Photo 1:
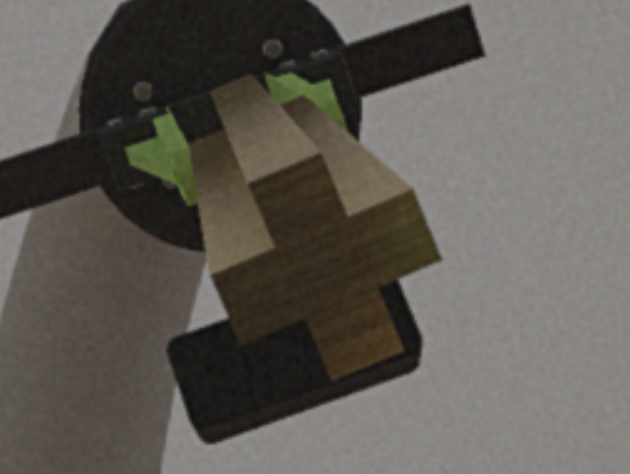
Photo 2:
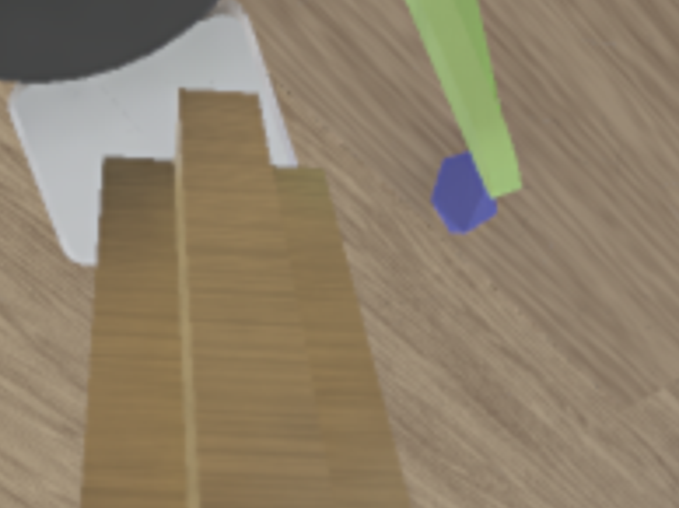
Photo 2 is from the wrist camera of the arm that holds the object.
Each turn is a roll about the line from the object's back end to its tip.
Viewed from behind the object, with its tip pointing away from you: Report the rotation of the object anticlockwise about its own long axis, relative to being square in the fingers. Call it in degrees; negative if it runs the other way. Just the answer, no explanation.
-5
